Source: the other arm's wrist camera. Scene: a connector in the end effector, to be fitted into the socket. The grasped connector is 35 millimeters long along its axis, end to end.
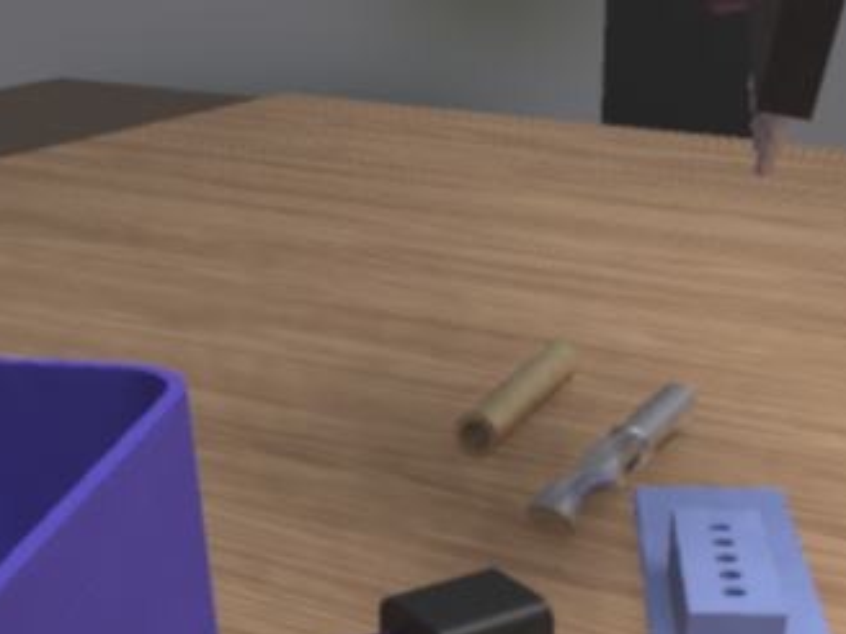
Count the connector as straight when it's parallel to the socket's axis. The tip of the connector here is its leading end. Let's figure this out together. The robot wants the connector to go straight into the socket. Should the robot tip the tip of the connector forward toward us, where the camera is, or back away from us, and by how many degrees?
Forward toward us, 14 degrees.
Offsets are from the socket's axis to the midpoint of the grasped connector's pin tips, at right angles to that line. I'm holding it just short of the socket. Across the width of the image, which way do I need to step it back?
To the right.
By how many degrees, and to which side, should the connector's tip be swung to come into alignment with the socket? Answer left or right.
10 degrees, right
